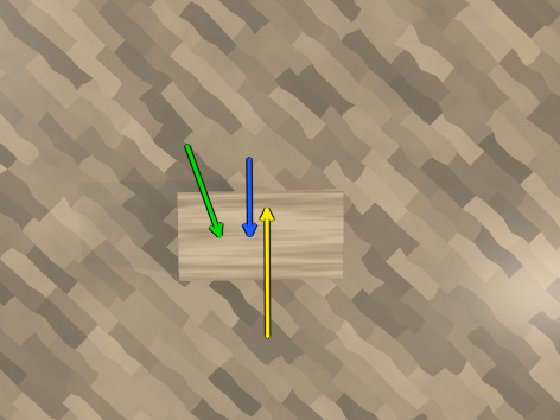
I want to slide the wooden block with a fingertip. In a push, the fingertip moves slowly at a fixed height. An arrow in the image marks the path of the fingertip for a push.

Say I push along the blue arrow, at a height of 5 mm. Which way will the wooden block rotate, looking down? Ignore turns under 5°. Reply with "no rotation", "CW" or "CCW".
no rotation

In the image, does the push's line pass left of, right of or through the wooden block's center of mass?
Through it

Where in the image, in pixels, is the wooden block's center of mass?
(253, 236)

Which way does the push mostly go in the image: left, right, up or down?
down

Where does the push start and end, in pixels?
From (249, 159) to (249, 234)
